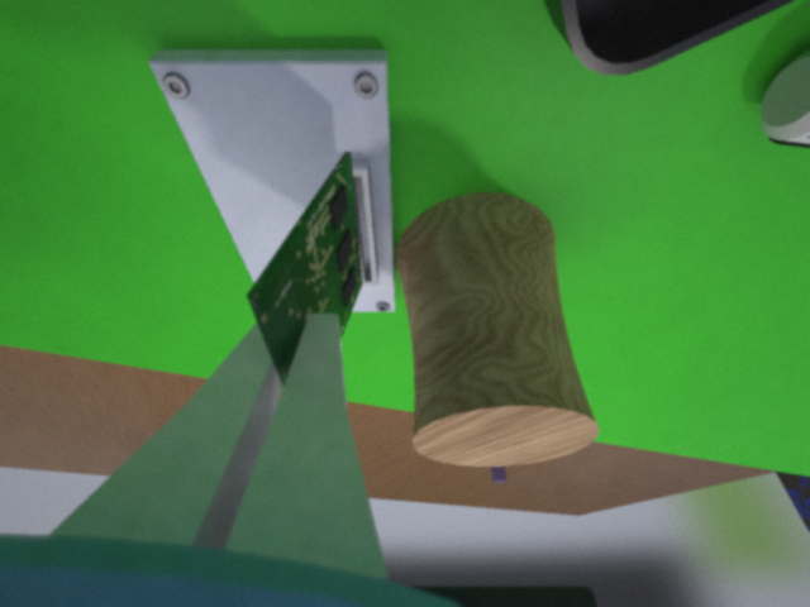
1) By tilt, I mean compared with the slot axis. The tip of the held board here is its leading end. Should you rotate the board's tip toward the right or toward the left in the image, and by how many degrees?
Toward the left, 12°

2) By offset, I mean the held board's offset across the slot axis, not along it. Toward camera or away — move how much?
14.0 mm away from the camera.

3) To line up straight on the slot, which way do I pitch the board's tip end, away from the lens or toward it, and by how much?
Toward the lens, 5°

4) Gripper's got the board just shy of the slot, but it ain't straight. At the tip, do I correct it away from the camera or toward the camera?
Toward

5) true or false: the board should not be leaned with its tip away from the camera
true

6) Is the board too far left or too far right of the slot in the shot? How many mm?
Left, 2.9 mm

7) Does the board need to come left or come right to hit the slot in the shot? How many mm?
Right, 2.9 mm
